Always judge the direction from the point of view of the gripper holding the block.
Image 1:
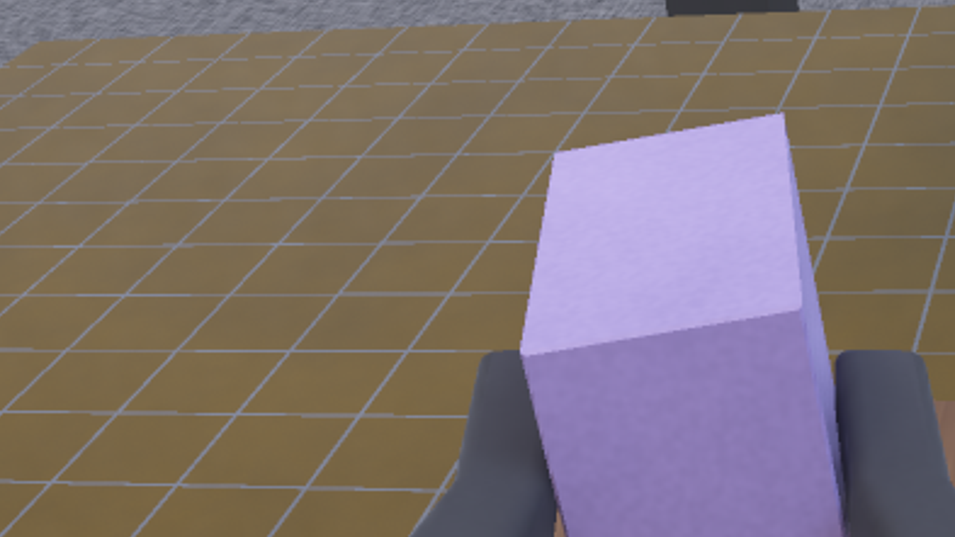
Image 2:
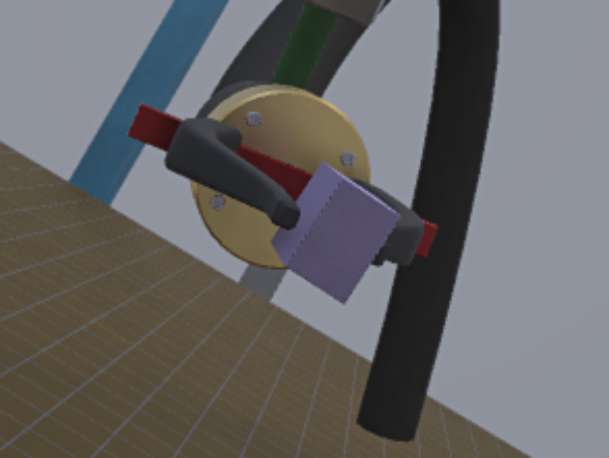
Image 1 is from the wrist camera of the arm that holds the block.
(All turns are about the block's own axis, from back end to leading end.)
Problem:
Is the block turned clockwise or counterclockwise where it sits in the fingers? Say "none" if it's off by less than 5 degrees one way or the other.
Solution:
counterclockwise

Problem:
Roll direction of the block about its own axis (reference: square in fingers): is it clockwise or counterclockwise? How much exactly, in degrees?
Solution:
counterclockwise, 11 degrees
